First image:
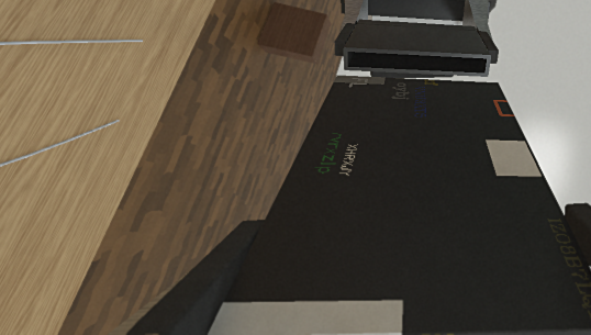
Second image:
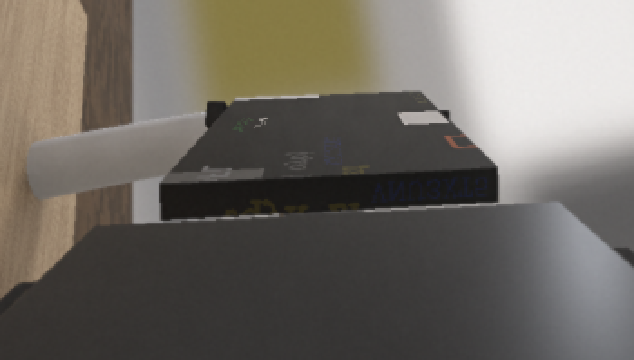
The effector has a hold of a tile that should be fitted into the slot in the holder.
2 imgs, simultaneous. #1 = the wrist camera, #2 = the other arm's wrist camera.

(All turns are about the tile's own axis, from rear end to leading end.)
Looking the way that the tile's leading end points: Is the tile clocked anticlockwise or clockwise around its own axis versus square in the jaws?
clockwise
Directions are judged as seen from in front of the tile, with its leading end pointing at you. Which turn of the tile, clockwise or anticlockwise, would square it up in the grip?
clockwise
